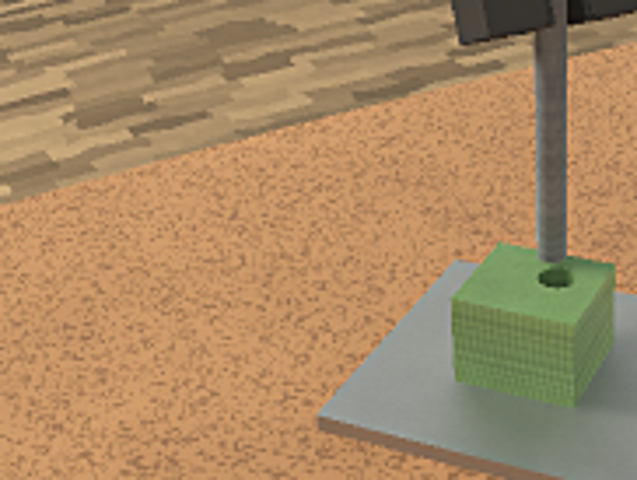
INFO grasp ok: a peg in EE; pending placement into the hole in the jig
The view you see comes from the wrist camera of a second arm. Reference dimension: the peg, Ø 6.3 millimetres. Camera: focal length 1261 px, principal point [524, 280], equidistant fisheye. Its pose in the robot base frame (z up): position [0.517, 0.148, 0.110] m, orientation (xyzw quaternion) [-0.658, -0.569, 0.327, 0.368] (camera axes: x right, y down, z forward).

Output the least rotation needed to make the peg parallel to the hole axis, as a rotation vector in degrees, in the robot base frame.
[0, 0, 0]
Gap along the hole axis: 1.4 mm
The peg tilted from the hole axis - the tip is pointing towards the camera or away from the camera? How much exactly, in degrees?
0 degrees
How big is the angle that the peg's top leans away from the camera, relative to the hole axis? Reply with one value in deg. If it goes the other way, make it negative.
0
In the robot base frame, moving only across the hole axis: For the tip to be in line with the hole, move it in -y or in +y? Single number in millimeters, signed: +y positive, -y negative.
0.0
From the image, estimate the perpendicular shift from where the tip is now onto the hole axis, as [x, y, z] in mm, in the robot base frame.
[7.0, 0.0, 0.0]
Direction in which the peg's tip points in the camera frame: [0.01, 0.86, 0.52]
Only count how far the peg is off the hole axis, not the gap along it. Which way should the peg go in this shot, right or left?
It should go right.
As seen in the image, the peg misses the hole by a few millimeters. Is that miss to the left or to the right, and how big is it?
To the left, 1.1 mm
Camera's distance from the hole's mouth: 25.8 cm
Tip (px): [551, 255]
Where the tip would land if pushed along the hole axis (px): [551, 261]
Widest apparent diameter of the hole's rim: 39 px
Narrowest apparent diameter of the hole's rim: 20 px
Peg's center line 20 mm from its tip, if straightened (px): [551, 169]
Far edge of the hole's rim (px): [556, 268]
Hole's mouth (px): [557, 278]
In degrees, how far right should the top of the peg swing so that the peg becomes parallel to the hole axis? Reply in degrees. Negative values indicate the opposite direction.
0
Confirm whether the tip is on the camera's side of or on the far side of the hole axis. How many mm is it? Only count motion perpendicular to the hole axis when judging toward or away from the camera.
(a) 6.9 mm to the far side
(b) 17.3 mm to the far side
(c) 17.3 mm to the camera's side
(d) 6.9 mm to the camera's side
a
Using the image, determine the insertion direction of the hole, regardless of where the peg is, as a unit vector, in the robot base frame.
[0.00, 0.00, -1.00]
